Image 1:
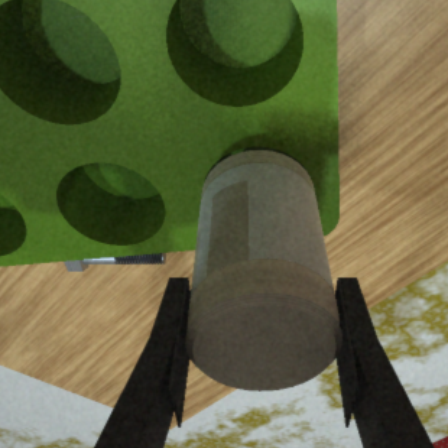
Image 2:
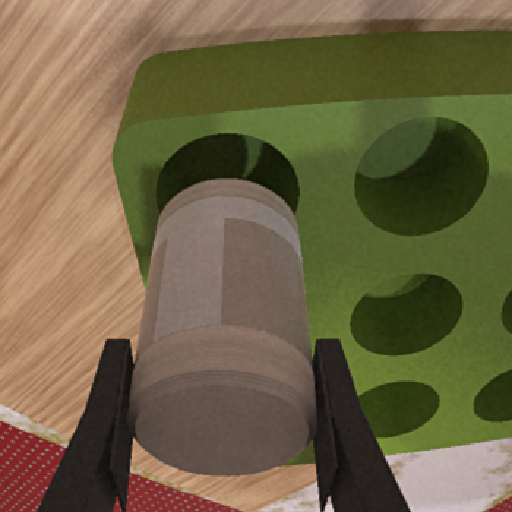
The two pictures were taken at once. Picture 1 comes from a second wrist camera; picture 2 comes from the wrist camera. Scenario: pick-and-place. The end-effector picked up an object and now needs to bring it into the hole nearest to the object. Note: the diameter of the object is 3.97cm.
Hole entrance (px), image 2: (227, 196)
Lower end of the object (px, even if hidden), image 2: (227, 233)
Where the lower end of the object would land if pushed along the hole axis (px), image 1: (258, 179)
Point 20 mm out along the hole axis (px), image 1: (257, 228)
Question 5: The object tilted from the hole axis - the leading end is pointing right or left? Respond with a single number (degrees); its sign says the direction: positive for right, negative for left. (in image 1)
-2
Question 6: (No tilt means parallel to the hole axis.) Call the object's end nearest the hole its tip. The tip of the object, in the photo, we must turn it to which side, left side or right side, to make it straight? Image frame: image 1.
right
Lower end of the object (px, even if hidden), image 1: (258, 195)
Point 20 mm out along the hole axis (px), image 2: (228, 239)
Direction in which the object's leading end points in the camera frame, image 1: [-0.03, -0.63, 0.77]
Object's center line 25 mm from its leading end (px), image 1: (260, 242)
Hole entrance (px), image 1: (257, 193)
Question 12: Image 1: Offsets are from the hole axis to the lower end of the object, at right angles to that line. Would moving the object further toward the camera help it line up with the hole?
No
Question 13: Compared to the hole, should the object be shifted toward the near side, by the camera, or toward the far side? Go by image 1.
Toward the far side, 6 mm.
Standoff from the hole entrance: 9 mm
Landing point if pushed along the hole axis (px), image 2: (227, 214)
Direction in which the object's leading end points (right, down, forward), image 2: [0.03, -0.67, 0.74]
